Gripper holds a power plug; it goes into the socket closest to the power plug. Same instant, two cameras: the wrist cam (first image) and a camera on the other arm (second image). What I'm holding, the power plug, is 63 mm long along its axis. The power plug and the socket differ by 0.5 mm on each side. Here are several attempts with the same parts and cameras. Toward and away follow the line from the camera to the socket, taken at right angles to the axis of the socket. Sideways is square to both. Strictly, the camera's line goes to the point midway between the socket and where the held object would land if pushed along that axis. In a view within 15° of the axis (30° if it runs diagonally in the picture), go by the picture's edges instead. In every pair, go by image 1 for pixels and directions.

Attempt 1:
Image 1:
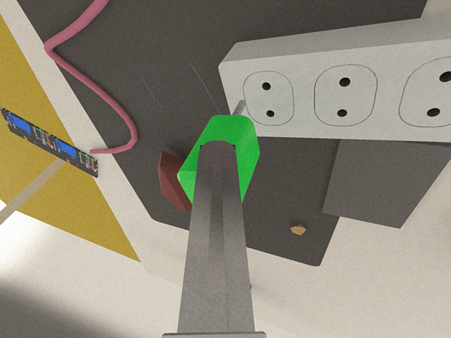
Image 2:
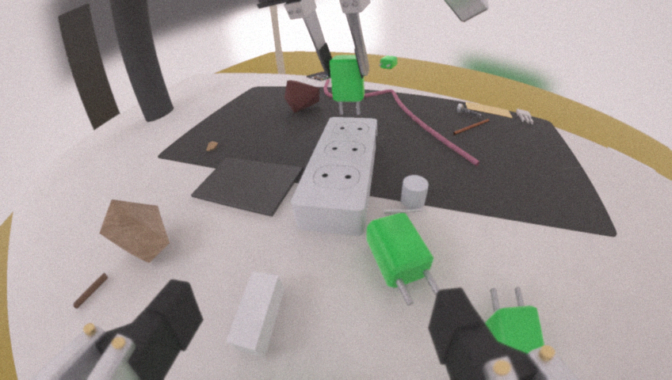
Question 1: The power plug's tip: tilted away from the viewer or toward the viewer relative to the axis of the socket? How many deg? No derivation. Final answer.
Toward, 1 degree
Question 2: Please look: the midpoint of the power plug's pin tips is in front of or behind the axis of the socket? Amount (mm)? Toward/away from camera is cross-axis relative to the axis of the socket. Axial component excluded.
Behind, 7.8 mm
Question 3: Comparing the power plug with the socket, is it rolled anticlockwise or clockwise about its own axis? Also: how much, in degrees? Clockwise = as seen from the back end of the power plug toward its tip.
0 degrees
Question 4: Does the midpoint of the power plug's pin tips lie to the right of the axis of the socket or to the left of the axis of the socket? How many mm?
Left, 8.5 mm
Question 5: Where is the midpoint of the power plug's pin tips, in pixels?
(246, 115)
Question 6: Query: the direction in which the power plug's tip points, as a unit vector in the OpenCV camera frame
[0.33, -0.73, 0.60]

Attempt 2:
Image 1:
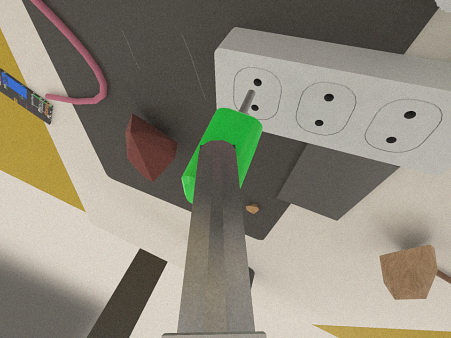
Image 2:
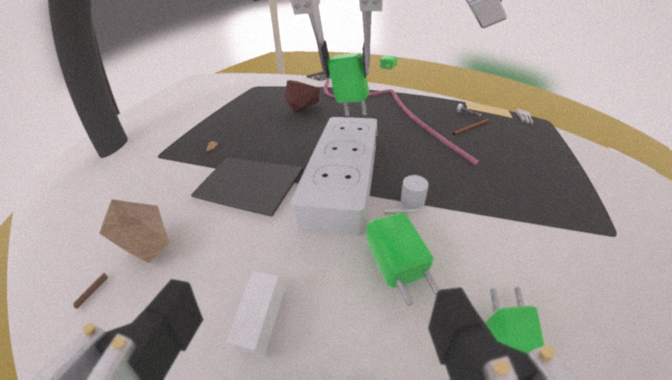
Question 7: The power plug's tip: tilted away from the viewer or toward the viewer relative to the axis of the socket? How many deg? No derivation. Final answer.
Toward, 8 degrees
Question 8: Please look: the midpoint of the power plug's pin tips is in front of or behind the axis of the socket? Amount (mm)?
In front, 5.7 mm
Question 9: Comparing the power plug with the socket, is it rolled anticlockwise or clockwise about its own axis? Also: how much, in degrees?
Clockwise, 8 degrees
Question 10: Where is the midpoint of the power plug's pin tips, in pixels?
(249, 103)
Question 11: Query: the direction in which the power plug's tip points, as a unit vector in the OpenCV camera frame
[0.36, -0.83, 0.43]

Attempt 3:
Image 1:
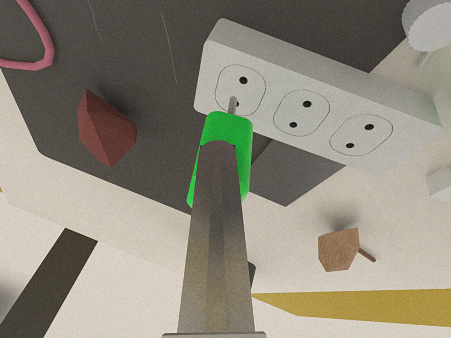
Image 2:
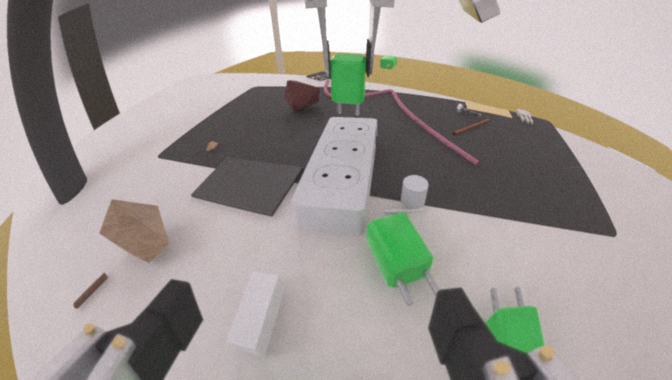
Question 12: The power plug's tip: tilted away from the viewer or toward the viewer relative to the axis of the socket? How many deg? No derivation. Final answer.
Away, 3 degrees
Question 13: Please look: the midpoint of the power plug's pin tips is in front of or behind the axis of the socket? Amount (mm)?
Behind, 2.5 mm
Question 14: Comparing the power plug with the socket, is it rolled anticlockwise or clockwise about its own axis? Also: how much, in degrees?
0 degrees
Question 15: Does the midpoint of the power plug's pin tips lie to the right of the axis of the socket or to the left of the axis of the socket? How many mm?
Left, 1.8 mm
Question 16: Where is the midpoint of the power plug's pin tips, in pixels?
(229, 111)
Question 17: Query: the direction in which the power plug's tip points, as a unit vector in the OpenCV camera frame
[0.11, -0.79, 0.61]

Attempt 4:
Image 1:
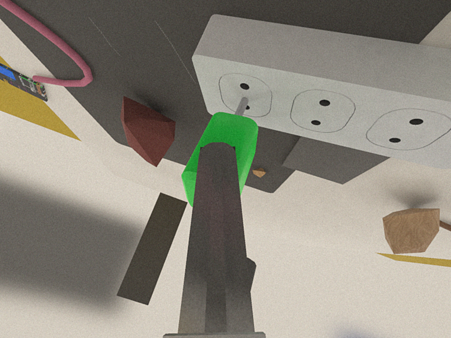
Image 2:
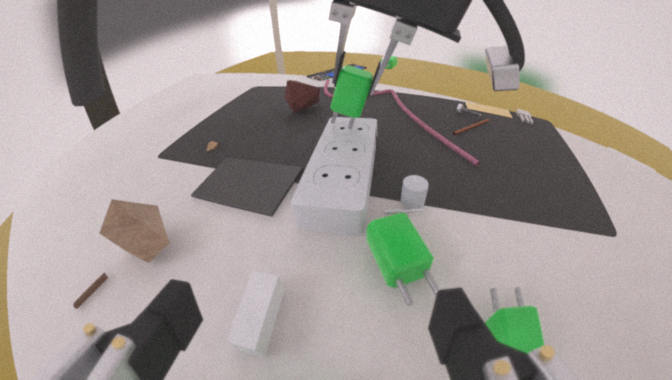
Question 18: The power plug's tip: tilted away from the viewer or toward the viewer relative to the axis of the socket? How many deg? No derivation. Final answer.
Away, 18 degrees
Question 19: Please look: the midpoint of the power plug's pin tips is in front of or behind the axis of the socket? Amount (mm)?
Behind, 10.1 mm
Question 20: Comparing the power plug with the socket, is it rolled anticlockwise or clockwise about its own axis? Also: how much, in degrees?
0 degrees
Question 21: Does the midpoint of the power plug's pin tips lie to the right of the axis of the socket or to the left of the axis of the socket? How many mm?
Right, 2.5 mm
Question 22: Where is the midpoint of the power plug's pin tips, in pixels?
(244, 112)
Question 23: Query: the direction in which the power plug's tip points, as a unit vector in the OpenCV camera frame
[0.31, -0.76, 0.57]

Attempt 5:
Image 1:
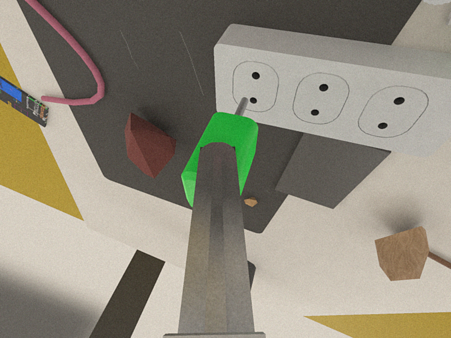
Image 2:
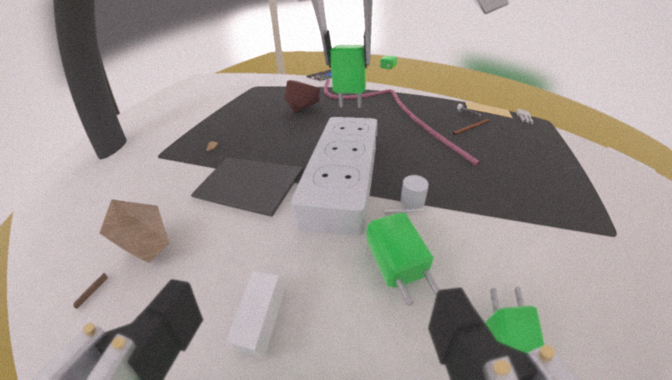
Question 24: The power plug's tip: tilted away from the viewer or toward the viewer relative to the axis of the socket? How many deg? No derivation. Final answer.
0 degrees
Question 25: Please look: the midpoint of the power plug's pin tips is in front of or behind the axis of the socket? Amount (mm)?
0.0 mm
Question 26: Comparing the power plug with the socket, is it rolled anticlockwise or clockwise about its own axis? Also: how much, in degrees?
0 degrees
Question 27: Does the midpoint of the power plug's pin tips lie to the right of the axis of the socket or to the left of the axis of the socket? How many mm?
0.0 mm
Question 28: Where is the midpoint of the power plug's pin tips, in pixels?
(244, 112)
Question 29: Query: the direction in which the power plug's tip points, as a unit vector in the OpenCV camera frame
[0.31, -0.76, 0.57]

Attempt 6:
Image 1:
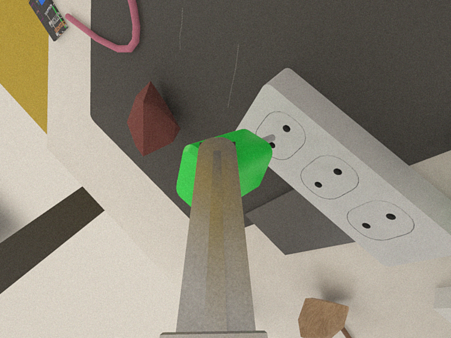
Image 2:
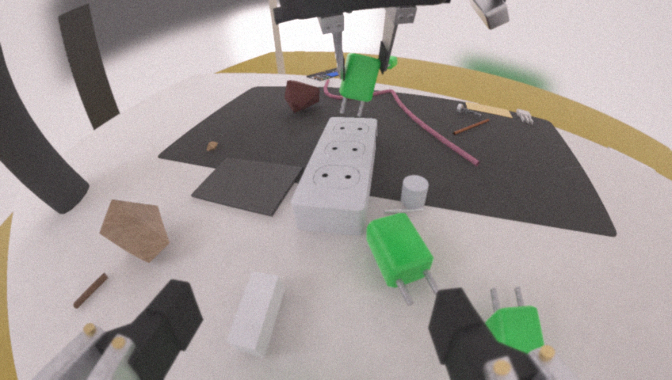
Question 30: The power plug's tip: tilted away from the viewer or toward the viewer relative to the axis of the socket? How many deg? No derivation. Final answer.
Away, 13 degrees
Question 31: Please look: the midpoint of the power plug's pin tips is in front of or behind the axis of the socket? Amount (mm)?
Behind, 0.1 mm
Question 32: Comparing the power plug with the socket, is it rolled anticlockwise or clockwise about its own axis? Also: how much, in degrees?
Anticlockwise, 19 degrees
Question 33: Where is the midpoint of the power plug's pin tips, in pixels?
(267, 150)
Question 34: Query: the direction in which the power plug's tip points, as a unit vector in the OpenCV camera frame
[0.64, -0.29, 0.71]
